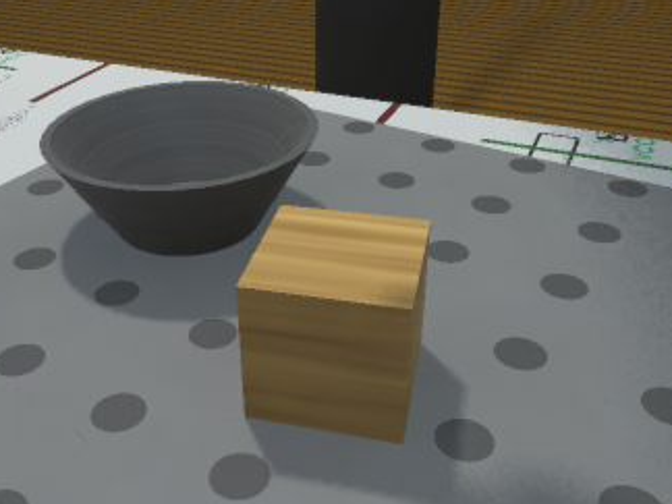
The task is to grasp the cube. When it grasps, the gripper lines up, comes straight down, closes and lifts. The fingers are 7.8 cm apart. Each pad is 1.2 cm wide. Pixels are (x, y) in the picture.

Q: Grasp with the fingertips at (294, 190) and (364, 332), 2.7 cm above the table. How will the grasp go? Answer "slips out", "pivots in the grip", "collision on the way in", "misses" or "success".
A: collision on the way in
